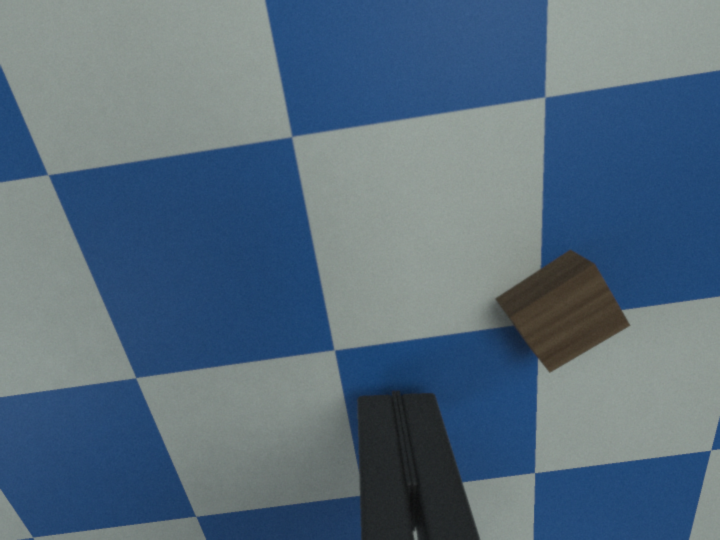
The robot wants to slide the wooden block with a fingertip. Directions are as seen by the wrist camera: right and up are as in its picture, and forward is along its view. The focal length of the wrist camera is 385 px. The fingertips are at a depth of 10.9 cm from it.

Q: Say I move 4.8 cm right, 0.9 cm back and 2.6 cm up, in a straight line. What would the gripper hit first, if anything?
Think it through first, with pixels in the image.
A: Path of the gripper's tip: (395, 410) to (585, 321)
Height above the table: 0.4 cm to 0.4 cm
After 2.9 cm, a finger hits the wooden block at (541, 357).
Answer: The wooden block
